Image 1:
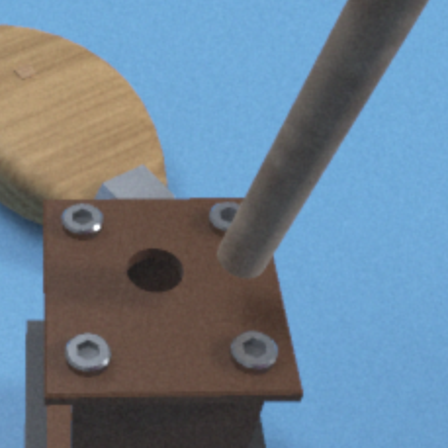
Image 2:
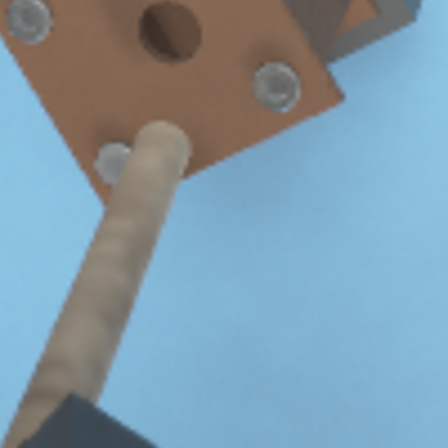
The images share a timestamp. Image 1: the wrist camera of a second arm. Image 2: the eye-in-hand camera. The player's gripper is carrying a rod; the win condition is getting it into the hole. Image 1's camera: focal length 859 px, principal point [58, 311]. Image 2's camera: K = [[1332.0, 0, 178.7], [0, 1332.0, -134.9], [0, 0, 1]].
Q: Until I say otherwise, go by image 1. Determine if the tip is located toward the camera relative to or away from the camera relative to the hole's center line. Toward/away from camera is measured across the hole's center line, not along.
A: toward
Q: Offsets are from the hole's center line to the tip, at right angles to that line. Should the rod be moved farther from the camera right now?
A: Yes
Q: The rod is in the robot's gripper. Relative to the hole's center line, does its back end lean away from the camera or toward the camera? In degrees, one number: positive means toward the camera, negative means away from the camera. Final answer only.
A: +1
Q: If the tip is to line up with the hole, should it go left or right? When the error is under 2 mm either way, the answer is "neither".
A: left
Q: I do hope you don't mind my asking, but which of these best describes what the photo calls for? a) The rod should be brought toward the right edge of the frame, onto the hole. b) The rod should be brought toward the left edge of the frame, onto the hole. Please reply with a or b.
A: b
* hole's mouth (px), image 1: [154, 270]
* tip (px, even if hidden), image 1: [240, 260]
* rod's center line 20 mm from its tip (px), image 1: [303, 147]
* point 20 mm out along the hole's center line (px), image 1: [169, 159]
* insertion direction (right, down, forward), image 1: [0.00, 0.60, 0.80]
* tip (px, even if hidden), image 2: [164, 142]
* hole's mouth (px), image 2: [169, 32]
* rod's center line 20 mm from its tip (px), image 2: [119, 255]
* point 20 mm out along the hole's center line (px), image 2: [117, 95]
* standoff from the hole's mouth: 7.0 mm
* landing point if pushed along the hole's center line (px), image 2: [180, 118]
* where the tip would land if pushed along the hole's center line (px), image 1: [231, 295]
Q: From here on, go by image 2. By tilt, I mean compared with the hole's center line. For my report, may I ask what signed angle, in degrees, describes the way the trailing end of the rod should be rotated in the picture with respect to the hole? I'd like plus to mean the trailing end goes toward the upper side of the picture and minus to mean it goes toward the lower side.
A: +10°
